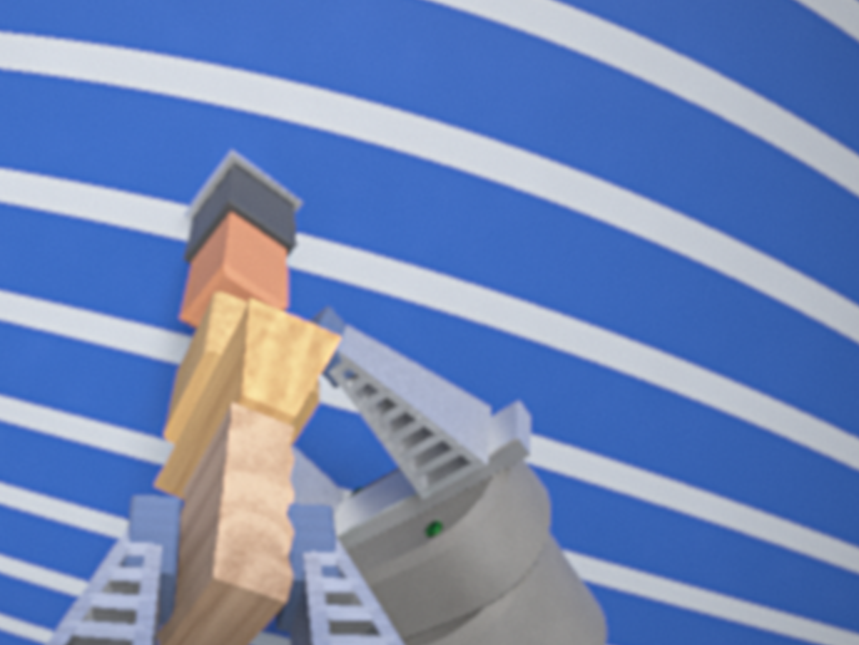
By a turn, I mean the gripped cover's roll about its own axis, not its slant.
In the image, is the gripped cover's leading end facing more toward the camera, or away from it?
Away
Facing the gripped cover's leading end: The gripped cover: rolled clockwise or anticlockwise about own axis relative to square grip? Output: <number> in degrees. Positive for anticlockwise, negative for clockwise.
20
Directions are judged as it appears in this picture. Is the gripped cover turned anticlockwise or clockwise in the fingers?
Clockwise
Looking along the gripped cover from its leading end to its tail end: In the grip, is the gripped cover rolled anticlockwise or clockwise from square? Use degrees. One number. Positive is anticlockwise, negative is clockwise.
20
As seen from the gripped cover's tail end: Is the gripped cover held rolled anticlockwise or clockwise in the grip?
Clockwise
